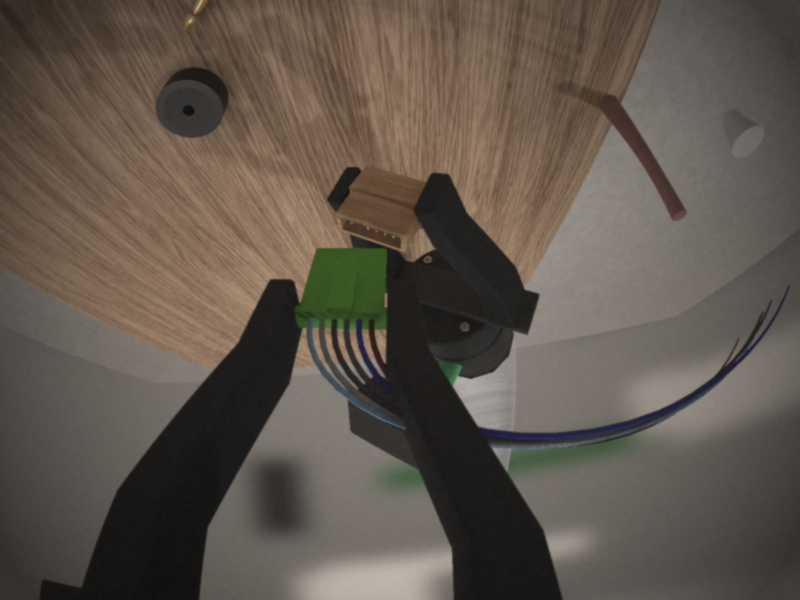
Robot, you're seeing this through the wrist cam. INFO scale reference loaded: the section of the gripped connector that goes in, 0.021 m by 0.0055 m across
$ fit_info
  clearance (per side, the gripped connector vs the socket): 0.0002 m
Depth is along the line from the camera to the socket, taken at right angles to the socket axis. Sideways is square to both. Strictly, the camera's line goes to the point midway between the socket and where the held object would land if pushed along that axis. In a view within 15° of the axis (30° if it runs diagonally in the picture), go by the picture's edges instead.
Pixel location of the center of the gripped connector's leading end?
(351, 255)

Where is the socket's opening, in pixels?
(370, 233)

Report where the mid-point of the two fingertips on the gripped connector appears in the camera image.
(342, 304)

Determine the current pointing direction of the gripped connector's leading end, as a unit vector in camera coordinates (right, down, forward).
[0.00, -0.70, 0.72]

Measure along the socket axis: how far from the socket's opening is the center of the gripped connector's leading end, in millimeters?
10.8 mm

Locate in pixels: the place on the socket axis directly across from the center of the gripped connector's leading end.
(354, 258)

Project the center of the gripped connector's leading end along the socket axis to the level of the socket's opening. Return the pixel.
(367, 229)

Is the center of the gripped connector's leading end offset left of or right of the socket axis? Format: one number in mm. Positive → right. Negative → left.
-1.3

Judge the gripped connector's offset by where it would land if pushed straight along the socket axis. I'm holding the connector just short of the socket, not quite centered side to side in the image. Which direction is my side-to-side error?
Leftward.

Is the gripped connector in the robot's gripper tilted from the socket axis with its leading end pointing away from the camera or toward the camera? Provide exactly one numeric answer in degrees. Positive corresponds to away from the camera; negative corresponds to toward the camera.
+27

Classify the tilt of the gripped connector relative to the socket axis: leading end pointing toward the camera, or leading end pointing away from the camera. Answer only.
away

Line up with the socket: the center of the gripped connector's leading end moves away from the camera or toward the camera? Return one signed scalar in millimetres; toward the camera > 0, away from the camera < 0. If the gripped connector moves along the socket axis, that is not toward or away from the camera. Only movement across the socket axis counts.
-1.1
